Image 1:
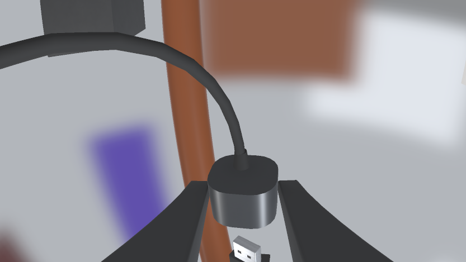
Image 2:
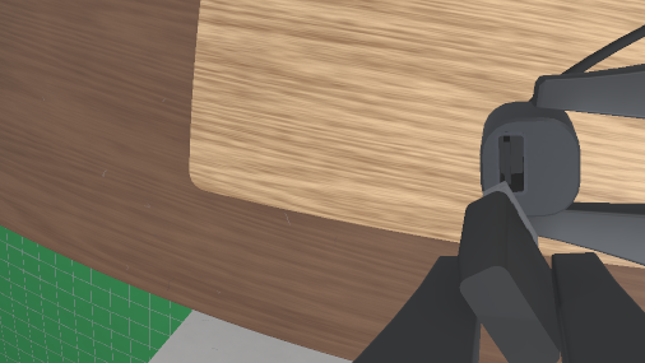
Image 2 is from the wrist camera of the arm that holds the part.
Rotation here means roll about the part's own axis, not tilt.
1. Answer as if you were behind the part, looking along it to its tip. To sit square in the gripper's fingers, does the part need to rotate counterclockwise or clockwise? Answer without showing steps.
Clockwise

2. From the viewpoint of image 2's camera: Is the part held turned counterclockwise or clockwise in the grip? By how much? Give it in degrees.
Counterclockwise, 27°

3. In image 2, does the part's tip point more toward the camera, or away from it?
Away
